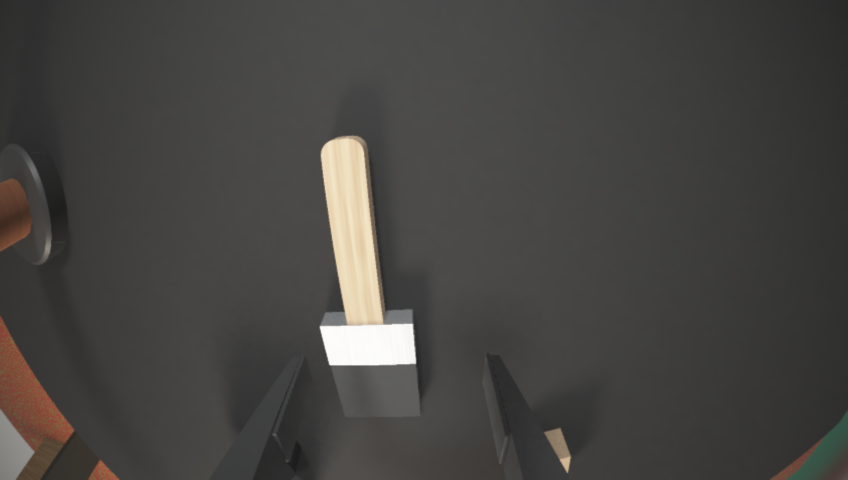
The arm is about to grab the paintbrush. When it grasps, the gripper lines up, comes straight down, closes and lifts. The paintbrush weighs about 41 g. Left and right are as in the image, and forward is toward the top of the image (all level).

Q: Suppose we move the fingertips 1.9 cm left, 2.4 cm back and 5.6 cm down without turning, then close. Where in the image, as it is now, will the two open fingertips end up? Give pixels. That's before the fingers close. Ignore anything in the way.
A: (307, 329) and (425, 329)

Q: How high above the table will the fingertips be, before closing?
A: 0.7 cm

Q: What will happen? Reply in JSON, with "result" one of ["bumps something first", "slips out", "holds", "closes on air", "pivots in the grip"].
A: {"result": "holds"}
